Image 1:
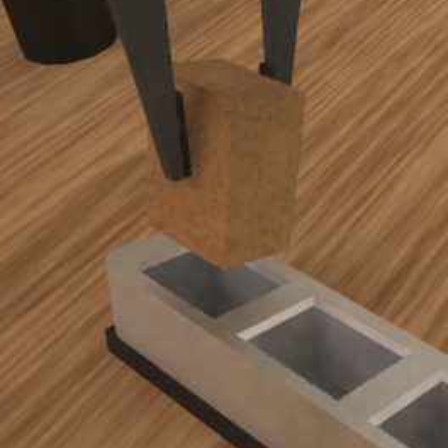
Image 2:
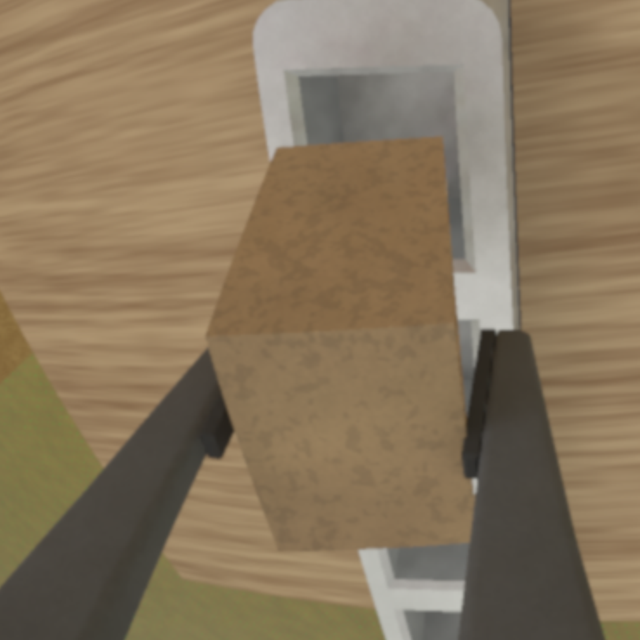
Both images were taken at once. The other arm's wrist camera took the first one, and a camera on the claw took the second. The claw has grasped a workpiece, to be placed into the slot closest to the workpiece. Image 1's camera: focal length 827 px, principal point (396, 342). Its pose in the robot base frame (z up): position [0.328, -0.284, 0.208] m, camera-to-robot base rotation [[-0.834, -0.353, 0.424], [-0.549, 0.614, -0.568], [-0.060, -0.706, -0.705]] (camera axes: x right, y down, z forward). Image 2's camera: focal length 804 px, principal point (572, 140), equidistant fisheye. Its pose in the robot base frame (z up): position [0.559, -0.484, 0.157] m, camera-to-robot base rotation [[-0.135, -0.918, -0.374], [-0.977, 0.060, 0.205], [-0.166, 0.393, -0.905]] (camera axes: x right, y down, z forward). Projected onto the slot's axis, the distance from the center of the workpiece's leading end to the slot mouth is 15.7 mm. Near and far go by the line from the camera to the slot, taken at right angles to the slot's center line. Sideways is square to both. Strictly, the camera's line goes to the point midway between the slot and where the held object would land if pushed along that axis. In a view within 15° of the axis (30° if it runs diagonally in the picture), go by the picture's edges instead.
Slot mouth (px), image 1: (211, 273)
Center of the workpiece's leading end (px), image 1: (218, 237)
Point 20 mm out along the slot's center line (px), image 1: (207, 220)
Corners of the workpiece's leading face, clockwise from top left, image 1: (147, 224), (215, 208), (289, 250), (222, 270)
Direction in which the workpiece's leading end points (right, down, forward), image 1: [-0.16, 0.85, 0.50]
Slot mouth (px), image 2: (382, 176)
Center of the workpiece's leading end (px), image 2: (371, 241)
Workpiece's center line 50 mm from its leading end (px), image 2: (353, 453)
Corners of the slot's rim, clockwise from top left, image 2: (295, 79), (452, 75), (465, 264), (322, 264)
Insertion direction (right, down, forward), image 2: [-0.04, -0.40, 0.92]
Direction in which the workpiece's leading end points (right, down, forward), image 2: [-0.17, -0.39, 0.90]
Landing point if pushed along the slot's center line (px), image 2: (386, 199)
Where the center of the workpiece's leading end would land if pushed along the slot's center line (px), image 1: (220, 279)
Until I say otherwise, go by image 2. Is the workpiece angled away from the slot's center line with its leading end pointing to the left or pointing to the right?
Left
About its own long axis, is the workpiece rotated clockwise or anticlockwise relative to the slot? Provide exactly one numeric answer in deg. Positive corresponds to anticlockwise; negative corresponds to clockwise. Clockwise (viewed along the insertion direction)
0
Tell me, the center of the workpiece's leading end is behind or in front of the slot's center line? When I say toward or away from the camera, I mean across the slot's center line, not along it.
Behind
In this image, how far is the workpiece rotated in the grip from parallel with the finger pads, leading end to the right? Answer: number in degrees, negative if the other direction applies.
-10
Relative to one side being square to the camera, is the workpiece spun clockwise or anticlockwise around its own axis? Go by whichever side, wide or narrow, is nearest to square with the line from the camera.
Anticlockwise
